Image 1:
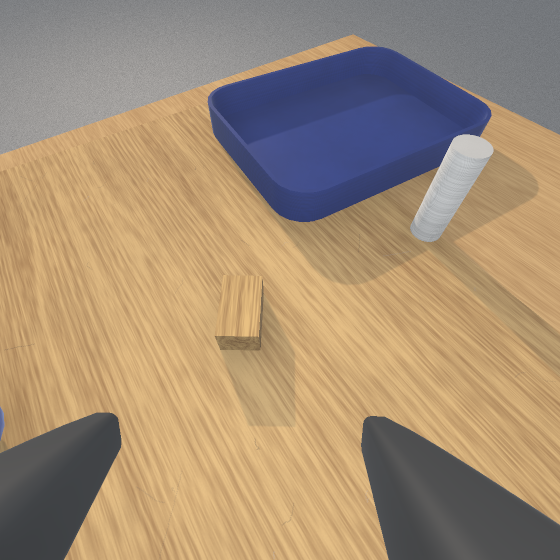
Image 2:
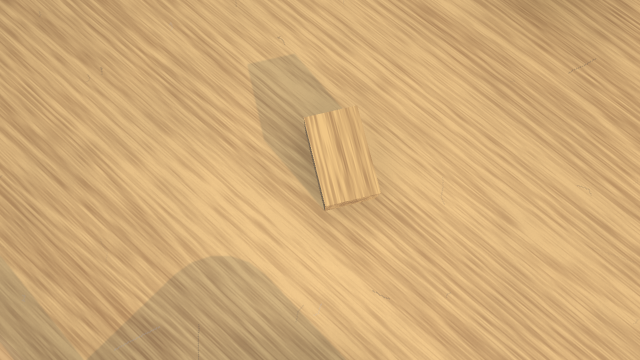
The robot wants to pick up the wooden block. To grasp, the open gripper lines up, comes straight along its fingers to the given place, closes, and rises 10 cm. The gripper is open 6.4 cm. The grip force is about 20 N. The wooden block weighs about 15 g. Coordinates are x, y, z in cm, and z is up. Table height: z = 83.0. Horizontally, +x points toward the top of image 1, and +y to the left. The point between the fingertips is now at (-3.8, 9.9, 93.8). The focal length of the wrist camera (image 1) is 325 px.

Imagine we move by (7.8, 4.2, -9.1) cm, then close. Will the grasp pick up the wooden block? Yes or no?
No
